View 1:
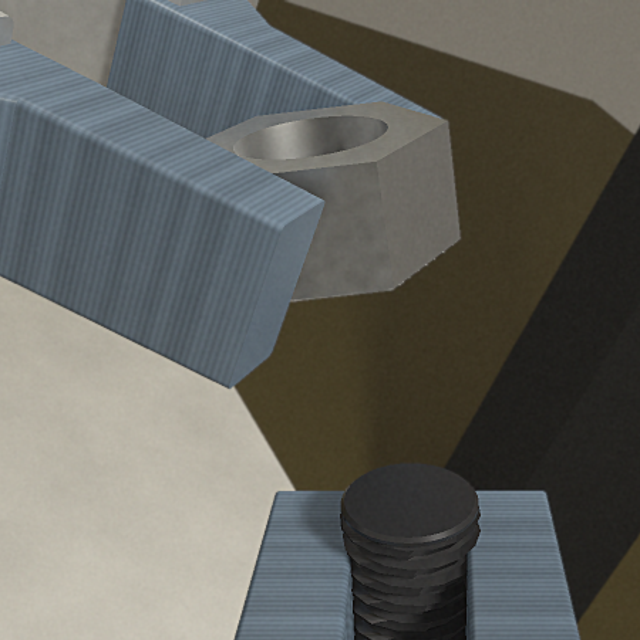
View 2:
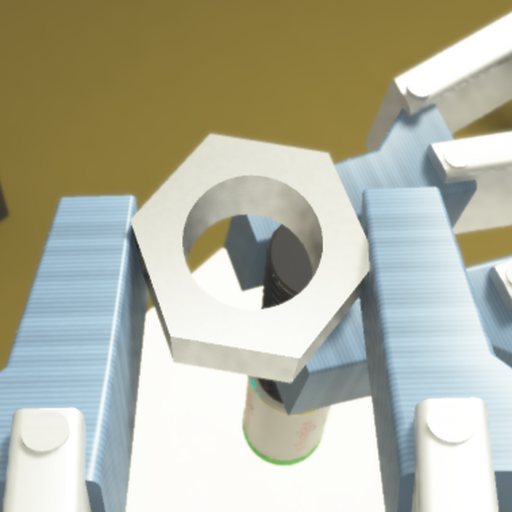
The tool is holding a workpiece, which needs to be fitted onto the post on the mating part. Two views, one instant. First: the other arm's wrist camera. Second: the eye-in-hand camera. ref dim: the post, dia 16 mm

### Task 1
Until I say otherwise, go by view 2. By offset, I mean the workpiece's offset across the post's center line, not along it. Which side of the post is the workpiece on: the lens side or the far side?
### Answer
the lens side

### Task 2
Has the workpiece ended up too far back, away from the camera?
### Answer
No

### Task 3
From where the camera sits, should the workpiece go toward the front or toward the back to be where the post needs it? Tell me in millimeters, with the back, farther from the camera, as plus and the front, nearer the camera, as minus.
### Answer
+15.3 mm

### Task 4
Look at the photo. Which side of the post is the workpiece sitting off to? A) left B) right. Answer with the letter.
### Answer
A

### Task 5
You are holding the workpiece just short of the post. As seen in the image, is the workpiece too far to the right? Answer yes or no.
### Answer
No

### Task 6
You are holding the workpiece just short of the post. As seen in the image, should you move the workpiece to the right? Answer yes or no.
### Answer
Yes

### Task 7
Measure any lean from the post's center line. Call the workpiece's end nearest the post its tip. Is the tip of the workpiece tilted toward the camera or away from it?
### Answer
away
